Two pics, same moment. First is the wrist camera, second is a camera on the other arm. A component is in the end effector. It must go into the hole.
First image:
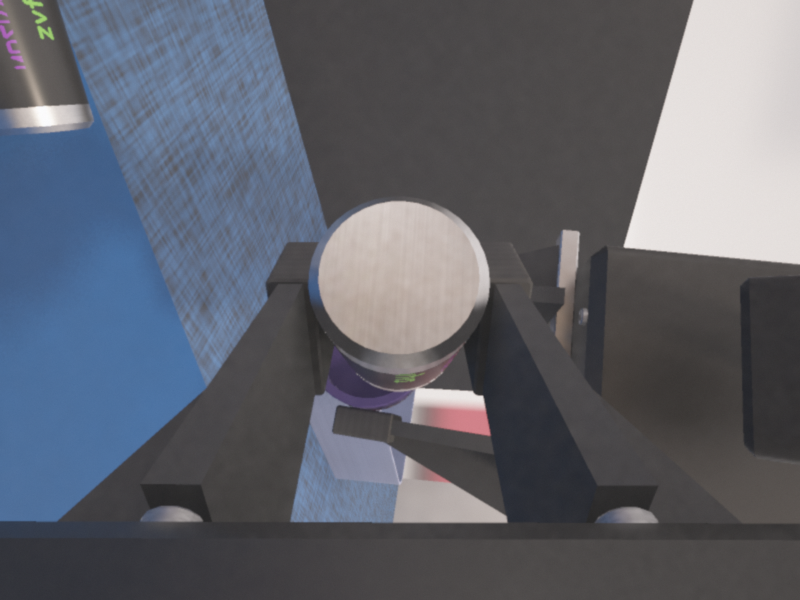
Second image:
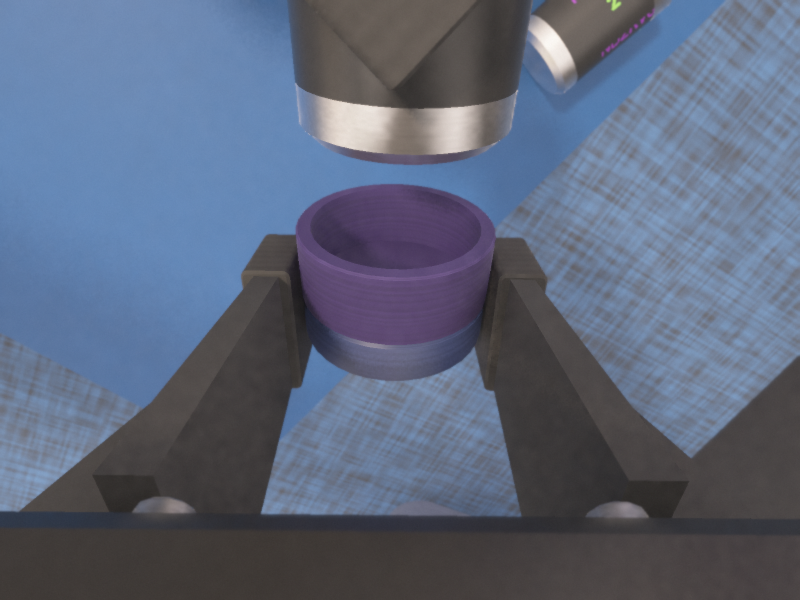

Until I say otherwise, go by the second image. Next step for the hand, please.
Shift the component 1.0 mm left and 9.1 mm farther from the camera. Then push it straight in.
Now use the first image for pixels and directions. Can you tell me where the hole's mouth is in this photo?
(368, 344)
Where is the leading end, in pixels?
(398, 333)
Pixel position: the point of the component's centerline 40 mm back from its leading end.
(398, 289)
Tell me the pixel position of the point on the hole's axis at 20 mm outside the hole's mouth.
(363, 331)
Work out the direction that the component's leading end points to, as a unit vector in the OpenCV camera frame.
[0.00, 0.27, 0.96]
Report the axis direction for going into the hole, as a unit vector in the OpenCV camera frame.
[0.00, 0.27, 0.96]
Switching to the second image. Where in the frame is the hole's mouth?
(396, 222)
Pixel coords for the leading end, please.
(404, 132)
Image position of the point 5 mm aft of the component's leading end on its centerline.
(405, 95)
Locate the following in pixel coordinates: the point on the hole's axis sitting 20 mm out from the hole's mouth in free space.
(399, 112)
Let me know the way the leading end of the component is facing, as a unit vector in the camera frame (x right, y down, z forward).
[-0.03, 0.80, 0.60]
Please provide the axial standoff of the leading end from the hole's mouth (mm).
19.7 mm
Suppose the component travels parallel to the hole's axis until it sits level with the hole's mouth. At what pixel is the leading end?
(400, 247)
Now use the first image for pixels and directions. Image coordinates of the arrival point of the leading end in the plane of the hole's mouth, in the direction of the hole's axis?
(398, 346)
